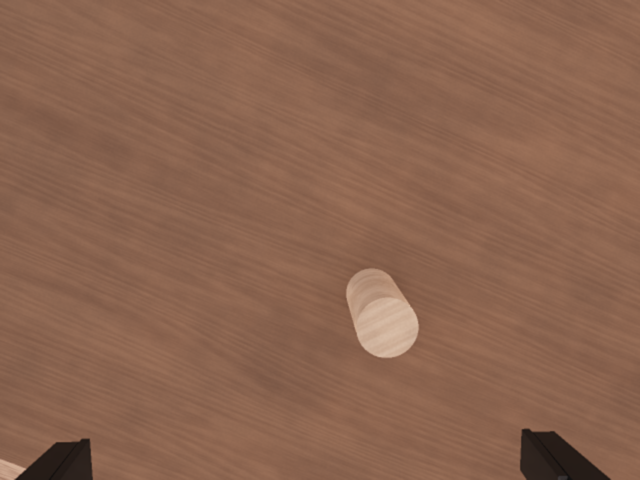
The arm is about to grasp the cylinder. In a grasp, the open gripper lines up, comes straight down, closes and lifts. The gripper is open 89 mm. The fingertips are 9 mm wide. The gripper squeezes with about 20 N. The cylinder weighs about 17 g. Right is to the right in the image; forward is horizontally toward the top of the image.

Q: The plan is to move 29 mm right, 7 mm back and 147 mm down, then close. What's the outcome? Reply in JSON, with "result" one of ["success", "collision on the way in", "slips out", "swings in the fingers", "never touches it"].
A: {"result": "success"}

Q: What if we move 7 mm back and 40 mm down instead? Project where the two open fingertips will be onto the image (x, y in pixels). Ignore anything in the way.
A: (144, 409) and (467, 402)

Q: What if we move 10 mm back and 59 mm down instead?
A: (160, 389) and (450, 383)

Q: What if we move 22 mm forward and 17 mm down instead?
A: (112, 329) and (498, 322)

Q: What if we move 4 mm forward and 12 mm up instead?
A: (69, 469) and (542, 458)

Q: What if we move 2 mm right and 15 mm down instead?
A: (124, 425) and (507, 417)
